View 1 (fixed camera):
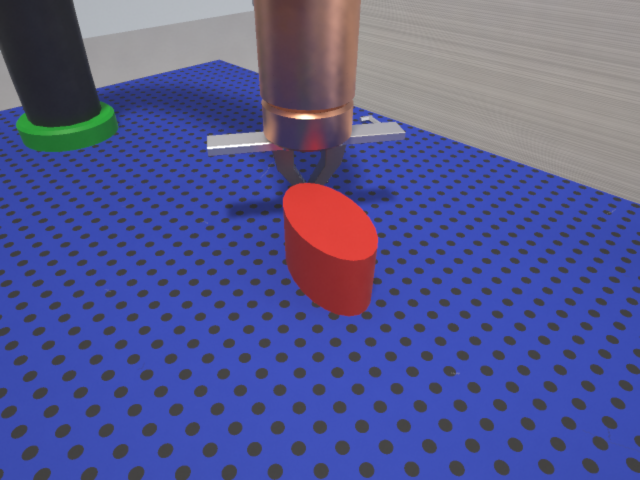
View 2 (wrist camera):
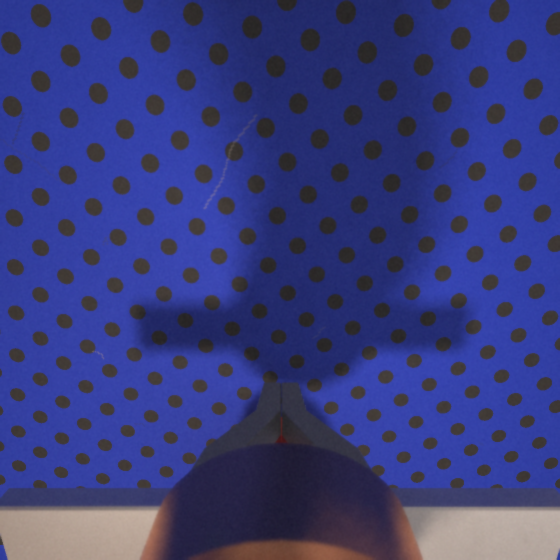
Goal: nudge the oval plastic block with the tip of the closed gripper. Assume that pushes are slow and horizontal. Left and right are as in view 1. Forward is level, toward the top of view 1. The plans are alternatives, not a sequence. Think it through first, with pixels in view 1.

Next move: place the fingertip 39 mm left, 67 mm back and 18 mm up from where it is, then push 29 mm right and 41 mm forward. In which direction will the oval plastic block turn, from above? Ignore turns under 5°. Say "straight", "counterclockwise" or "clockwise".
Center of mass: [326, 245]
Path: [241, 240] to [292, 204]
Looking along the push, its line passes 38 mm left of the center of mass.
Pushing on the left turns it clockwise.
Answer: clockwise

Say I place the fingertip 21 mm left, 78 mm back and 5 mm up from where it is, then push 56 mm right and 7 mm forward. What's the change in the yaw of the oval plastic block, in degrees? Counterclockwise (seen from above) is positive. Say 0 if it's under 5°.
Center of mass: [326, 245]
Path: [269, 268] to [362, 261]
Looking along the push, its line passes 14 mm right of the center of mass.
Pushing on the right turns it counterclockwise.
Answer: 52
